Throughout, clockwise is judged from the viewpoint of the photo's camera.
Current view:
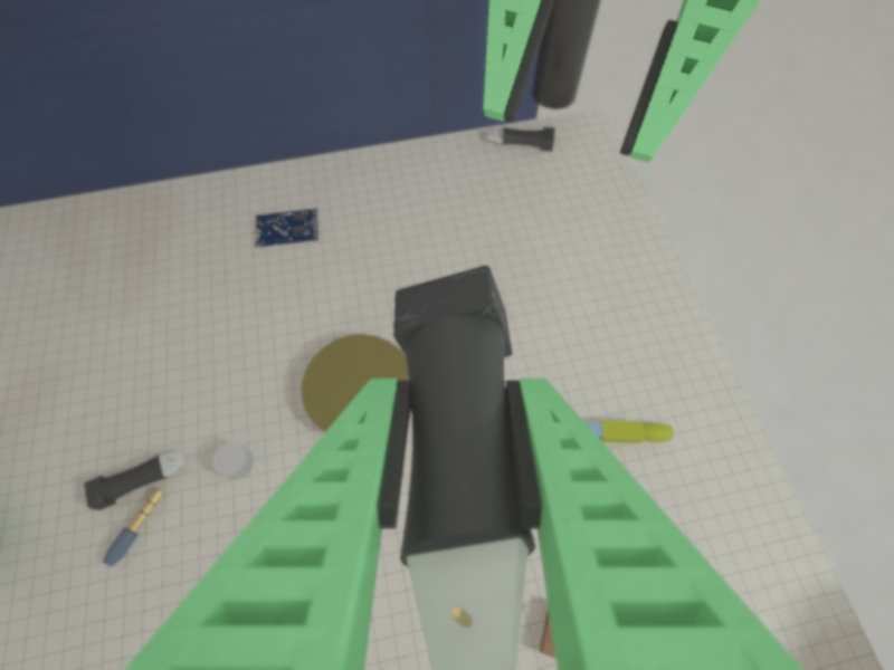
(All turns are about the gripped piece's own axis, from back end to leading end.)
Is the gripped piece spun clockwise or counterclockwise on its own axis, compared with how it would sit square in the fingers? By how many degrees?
Counterclockwise, 18°
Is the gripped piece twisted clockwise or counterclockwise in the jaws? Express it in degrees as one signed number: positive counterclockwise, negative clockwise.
+18
